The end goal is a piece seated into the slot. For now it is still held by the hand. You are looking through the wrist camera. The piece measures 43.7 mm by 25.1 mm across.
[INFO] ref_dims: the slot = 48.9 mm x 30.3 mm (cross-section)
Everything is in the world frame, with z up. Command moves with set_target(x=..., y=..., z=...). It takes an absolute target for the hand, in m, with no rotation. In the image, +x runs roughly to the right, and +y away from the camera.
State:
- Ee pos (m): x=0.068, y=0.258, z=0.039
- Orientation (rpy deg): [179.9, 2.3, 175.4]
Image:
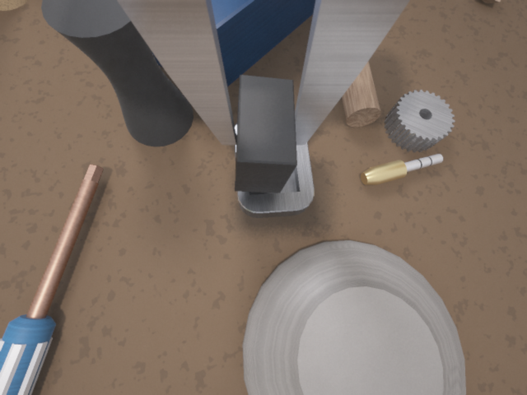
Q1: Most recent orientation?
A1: [179.9, 2.3, 175.4]

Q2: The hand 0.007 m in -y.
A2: set_target(x=0.068, y=0.251, z=0.039)
